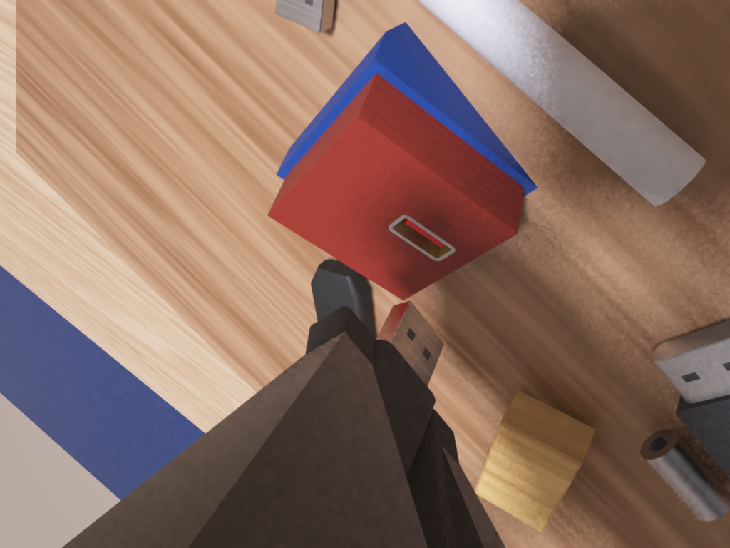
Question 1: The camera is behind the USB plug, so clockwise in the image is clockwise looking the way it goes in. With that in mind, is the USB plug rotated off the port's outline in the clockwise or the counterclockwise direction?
It's rotated off in the clockwise direction.
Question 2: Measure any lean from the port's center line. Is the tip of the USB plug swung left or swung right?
It's swung right.
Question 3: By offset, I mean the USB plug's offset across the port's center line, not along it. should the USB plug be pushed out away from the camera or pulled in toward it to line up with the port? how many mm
pulled in toward the camera, 2.1 mm
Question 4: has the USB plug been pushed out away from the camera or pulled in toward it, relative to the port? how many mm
pushed out away from the camera, 2.1 mm
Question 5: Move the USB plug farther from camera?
No
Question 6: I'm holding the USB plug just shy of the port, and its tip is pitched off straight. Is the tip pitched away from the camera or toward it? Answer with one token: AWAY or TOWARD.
AWAY
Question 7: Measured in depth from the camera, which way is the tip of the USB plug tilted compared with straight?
Away from the camera
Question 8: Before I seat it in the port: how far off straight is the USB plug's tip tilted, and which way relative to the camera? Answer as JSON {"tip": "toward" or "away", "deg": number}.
{"tip": "away", "deg": 8}
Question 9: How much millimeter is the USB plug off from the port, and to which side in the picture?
3.6 mm to the right
